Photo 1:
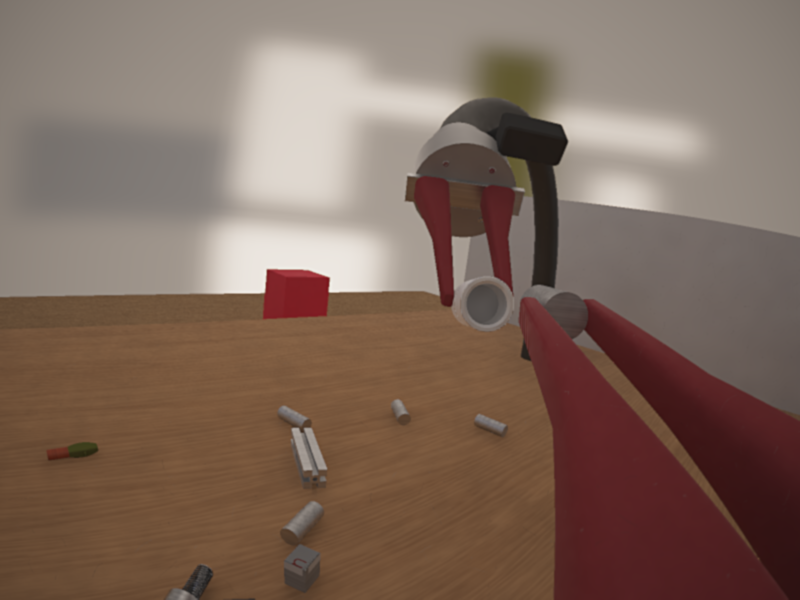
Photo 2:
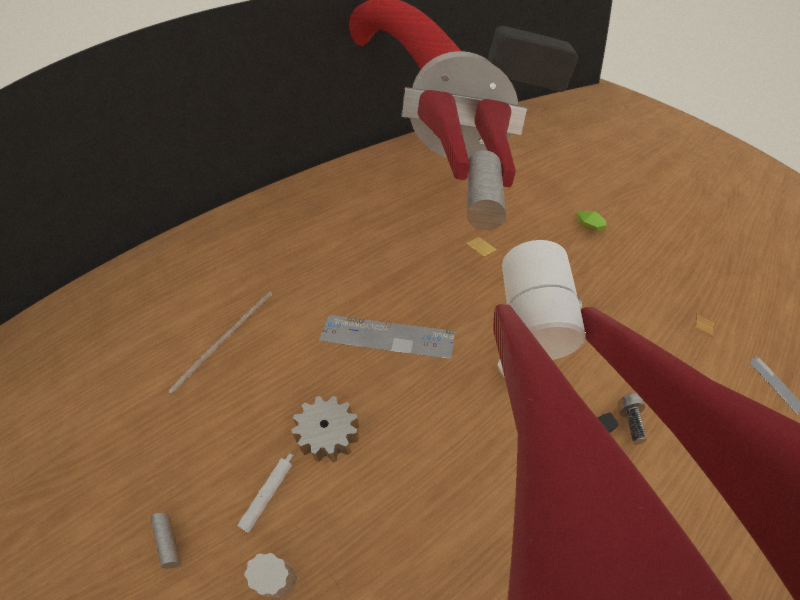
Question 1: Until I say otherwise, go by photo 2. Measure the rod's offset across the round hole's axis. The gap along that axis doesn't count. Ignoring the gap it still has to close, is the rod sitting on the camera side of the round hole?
Yes
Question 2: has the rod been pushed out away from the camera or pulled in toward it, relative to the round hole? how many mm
pulled in toward the camera, 7.1 mm
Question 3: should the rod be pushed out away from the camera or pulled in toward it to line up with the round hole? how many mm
pushed out away from the camera, 7.1 mm
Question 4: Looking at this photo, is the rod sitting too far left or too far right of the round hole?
It's sitting too far left.
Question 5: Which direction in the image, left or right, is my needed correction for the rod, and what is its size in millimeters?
Right, 15.4 mm
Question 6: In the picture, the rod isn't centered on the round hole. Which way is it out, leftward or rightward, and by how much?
Leftward, 15.4 mm
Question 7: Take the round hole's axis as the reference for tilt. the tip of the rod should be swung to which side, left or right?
right
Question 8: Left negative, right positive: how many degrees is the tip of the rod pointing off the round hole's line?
-3°
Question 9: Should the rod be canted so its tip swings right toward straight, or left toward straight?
Right
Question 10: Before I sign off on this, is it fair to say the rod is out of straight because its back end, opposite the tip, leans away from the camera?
Yes
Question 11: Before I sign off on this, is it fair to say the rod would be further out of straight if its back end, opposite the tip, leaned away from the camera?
Yes
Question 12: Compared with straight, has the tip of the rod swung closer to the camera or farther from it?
closer
